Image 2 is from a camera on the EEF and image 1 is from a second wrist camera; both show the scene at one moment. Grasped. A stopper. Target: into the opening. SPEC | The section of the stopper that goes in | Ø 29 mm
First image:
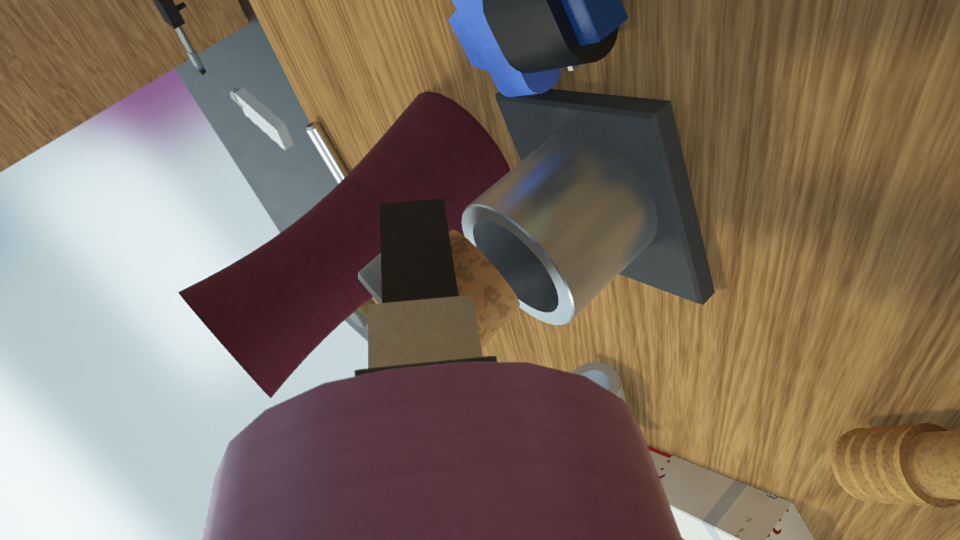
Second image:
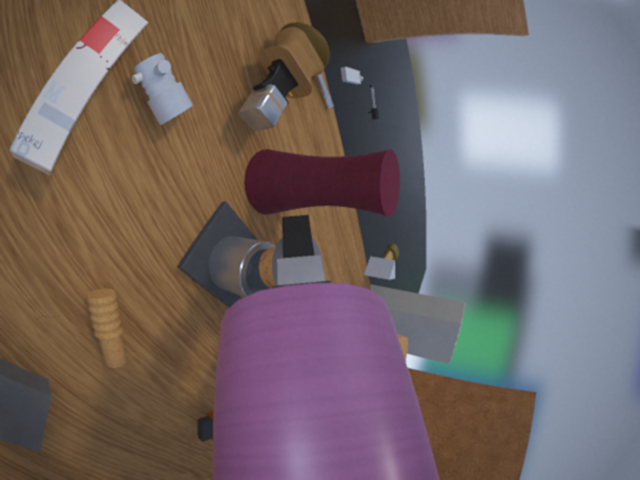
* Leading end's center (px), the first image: (485, 268)
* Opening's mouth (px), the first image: (514, 267)
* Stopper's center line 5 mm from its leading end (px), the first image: (470, 281)
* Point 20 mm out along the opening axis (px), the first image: (457, 318)
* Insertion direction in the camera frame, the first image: [0.71, -0.62, 0.33]
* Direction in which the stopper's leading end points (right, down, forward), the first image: [0.74, -0.66, 0.13]
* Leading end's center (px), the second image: (273, 267)
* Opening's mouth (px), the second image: (262, 271)
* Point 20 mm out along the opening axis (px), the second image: (286, 277)
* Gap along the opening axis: 5 mm
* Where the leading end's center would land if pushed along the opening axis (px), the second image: (267, 266)
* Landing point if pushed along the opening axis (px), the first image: (498, 256)

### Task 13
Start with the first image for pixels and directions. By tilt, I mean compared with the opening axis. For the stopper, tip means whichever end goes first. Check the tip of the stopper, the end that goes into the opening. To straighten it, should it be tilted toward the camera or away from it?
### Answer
Away from it

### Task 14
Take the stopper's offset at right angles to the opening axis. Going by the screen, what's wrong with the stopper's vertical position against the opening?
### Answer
It's high

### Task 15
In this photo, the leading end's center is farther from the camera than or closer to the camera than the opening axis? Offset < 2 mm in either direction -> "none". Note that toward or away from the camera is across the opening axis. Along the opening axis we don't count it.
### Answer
Farther

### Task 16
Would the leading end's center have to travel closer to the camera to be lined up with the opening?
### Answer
Yes
